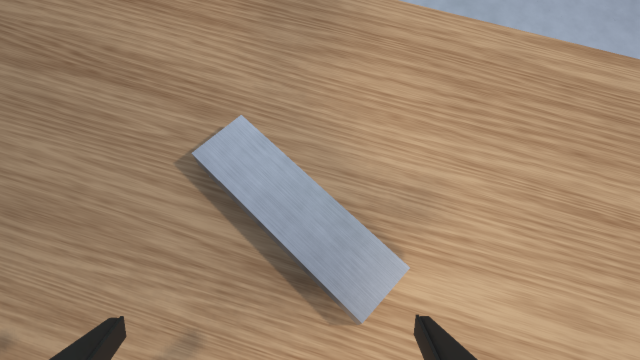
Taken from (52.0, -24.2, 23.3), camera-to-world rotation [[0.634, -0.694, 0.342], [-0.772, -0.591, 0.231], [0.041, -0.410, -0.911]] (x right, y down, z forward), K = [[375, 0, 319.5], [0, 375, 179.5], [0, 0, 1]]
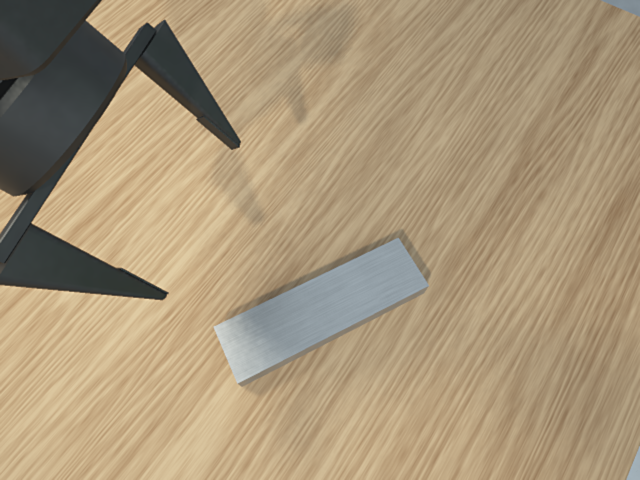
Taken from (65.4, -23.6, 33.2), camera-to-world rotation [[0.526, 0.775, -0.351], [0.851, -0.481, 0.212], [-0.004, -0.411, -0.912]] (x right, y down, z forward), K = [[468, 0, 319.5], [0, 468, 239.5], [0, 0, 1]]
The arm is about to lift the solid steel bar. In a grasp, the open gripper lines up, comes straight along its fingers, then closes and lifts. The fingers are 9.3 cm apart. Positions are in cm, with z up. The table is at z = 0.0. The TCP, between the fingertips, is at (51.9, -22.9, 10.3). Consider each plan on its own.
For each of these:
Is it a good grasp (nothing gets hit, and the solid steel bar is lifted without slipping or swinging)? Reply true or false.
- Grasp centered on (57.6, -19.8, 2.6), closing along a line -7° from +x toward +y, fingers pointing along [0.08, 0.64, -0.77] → false
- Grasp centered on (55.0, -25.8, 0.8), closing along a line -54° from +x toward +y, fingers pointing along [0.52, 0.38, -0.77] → false
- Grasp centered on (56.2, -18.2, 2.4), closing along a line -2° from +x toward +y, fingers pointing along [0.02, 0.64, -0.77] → false
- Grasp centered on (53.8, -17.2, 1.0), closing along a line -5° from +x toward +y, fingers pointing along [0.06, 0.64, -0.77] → false
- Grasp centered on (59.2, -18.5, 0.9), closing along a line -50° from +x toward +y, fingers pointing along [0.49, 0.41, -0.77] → false
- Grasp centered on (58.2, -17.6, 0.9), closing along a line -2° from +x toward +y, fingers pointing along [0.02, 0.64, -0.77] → true
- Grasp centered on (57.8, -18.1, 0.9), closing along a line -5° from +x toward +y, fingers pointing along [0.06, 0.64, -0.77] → true
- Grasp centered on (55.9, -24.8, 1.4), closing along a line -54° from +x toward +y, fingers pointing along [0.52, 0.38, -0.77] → false
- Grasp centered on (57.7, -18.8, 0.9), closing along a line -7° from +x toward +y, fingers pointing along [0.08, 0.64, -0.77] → true
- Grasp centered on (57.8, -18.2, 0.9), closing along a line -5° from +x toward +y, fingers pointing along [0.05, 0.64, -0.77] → true
